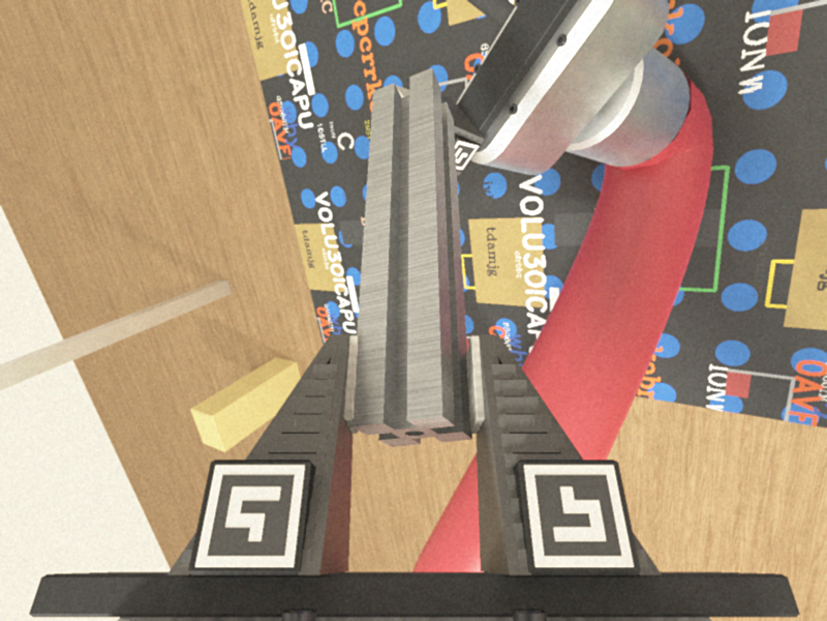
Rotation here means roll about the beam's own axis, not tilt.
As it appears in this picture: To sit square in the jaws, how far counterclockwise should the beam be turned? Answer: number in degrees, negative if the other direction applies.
-22.9
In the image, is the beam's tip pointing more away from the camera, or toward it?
Away
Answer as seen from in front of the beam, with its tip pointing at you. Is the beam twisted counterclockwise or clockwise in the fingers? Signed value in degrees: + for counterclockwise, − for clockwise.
-22.9
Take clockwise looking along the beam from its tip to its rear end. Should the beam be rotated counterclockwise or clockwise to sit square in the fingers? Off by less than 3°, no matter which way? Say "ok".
Counterclockwise
